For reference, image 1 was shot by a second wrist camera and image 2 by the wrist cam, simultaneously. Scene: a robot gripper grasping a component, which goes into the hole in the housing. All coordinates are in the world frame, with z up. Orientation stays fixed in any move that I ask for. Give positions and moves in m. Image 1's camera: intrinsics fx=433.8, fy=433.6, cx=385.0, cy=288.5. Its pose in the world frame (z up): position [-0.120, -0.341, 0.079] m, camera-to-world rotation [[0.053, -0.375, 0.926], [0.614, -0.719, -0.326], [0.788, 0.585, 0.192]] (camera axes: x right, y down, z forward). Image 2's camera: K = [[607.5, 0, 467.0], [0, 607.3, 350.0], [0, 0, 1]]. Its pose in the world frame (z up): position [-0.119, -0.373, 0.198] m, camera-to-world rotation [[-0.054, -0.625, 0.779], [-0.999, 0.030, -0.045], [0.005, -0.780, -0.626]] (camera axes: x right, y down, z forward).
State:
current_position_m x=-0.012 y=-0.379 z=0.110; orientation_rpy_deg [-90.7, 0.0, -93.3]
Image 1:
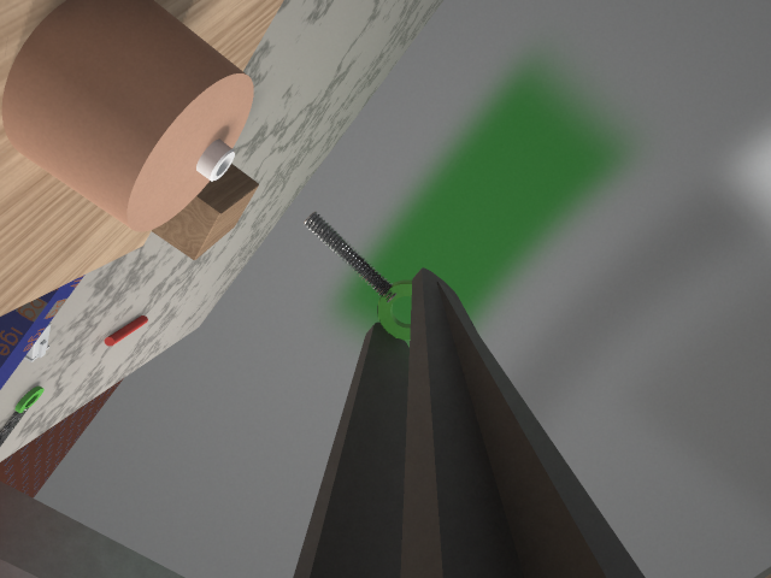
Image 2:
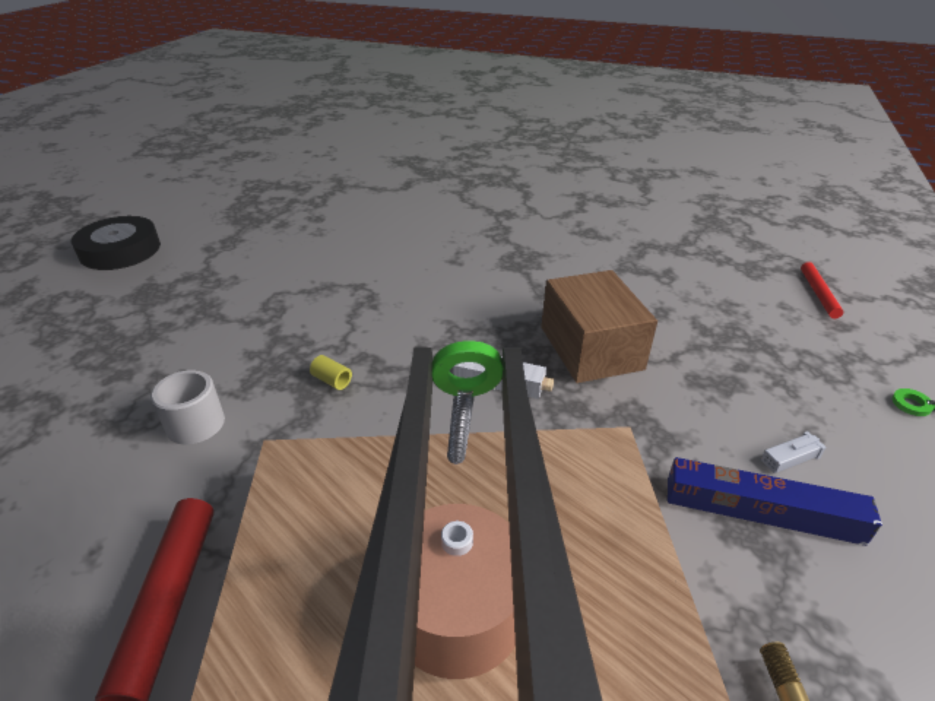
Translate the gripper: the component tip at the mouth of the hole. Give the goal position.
x=-0.021 y=-0.379 z=0.088
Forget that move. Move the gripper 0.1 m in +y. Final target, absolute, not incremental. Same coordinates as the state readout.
x=-0.012 y=-0.279 z=0.110
